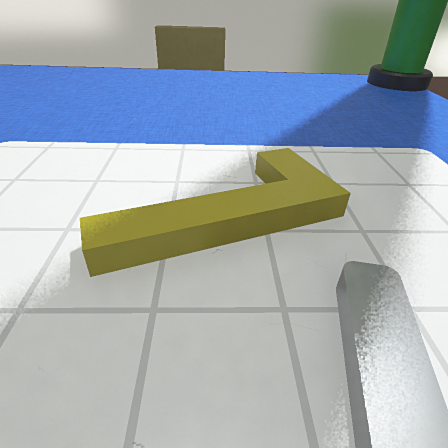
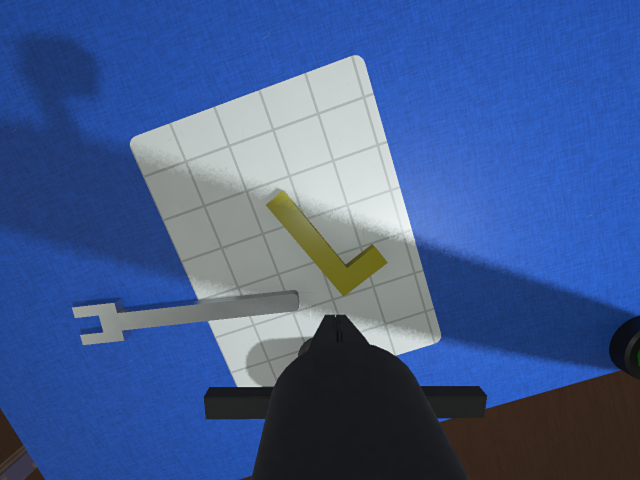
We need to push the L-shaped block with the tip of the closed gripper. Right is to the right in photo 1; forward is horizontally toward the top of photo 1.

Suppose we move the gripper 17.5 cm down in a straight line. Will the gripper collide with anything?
Yes.
